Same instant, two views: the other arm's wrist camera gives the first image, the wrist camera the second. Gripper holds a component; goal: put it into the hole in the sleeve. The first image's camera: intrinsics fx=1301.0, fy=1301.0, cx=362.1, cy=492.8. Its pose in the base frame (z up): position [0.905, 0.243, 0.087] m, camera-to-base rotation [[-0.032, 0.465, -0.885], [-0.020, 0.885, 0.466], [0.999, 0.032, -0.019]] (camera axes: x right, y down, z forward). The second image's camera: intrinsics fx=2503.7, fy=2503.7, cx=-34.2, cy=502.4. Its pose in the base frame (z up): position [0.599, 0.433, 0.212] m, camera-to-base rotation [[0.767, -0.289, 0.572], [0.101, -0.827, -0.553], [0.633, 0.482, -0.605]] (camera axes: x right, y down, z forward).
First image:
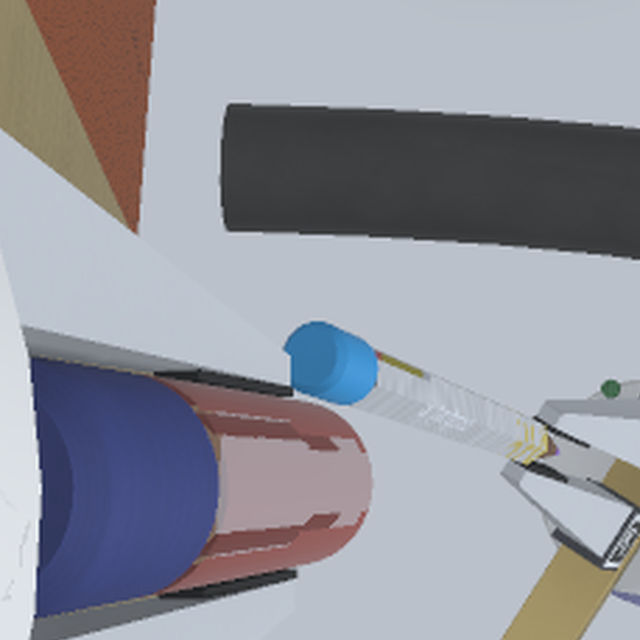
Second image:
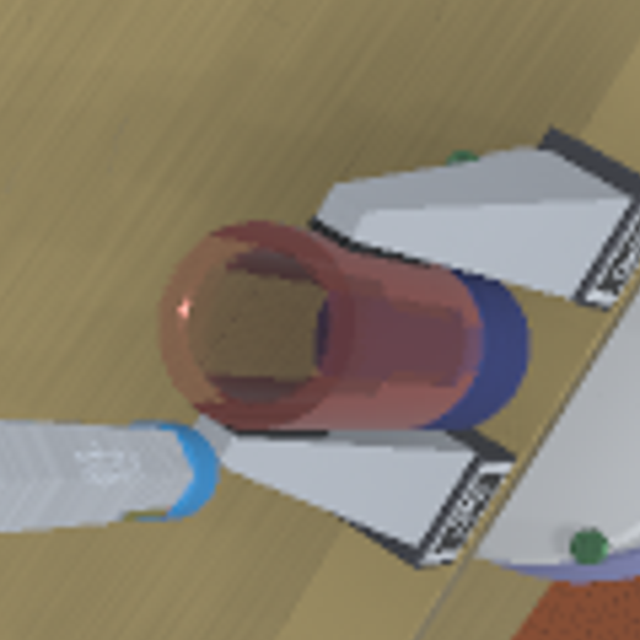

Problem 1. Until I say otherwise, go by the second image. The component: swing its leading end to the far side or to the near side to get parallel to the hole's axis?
near side

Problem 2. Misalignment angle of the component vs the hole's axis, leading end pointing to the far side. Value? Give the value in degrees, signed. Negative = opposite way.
+9

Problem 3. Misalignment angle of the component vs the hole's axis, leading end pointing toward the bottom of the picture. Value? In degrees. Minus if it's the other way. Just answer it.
+1

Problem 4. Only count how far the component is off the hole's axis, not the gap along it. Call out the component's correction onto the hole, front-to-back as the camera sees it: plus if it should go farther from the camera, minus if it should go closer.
-6.5 mm

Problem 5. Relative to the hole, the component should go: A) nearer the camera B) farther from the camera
A

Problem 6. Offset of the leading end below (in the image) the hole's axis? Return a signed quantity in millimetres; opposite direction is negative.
+14.3

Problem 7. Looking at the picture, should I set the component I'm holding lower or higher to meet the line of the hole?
higher
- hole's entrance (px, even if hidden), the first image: x=293, y=482
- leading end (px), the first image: x=310, y=356
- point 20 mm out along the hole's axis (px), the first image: x=342, y=482
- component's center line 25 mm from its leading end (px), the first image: x=388, y=386
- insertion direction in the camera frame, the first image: [-0.29, 0.01, -0.96]
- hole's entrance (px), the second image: x=254, y=325
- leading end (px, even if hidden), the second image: x=172, y=471
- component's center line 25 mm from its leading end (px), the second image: x=108, y=472
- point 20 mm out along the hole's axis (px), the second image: x=176, y=316
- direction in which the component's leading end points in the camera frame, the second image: [0.30, -0.02, 0.95]
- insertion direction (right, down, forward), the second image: [0.45, -0.02, 0.89]
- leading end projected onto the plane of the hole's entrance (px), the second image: x=185, y=470
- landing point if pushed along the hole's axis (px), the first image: x=301, y=354

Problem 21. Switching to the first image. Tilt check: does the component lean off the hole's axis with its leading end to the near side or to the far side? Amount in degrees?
far side, 8 degrees

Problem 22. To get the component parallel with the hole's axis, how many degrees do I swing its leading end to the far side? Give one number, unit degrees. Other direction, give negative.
-8
